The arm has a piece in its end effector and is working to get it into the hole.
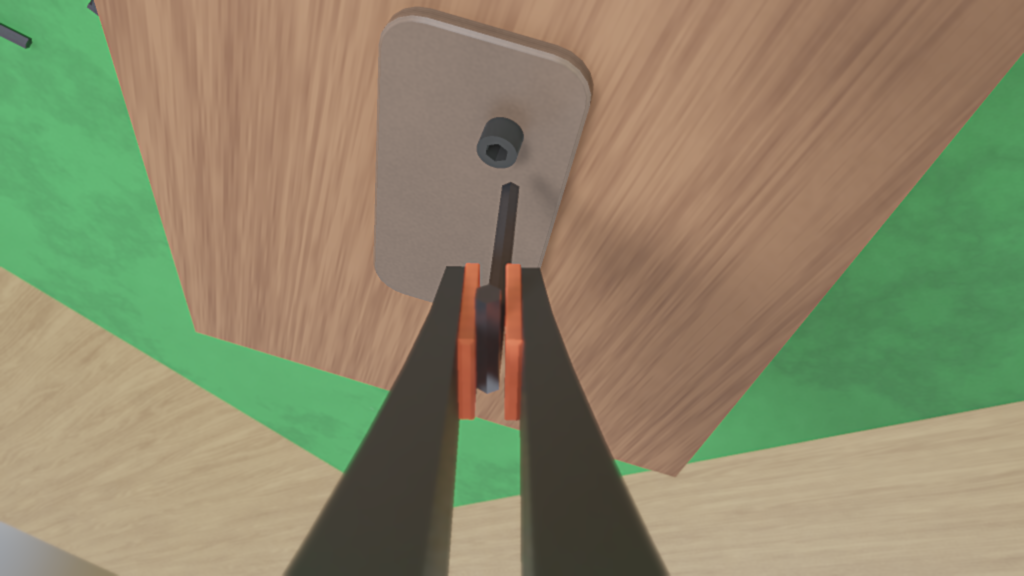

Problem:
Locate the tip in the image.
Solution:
[510, 189]
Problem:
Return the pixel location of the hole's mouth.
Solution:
[496, 152]
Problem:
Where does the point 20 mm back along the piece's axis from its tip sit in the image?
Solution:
[501, 268]
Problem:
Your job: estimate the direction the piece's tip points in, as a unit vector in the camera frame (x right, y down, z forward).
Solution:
[0.07, -0.67, 0.73]
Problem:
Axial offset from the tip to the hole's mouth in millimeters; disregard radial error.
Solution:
5.0 mm
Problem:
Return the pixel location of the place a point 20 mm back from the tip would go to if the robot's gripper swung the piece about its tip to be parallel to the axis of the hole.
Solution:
[478, 279]
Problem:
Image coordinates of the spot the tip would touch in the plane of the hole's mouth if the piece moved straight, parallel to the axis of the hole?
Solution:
[517, 169]
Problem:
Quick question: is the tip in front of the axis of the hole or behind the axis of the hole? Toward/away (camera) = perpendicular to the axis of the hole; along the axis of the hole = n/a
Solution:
Behind
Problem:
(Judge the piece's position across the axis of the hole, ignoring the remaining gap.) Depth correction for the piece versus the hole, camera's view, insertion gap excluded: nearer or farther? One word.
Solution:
nearer
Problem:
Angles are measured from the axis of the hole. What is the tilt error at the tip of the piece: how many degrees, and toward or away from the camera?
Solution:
11° away from the camera
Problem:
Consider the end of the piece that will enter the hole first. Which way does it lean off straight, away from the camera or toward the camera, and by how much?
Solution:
Away from the camera, 11°
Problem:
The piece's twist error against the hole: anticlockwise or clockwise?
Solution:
The twist error is anticlockwise.
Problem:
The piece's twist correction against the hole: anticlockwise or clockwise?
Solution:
The twist correction is clockwise.
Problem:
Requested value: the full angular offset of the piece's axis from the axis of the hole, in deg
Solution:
13
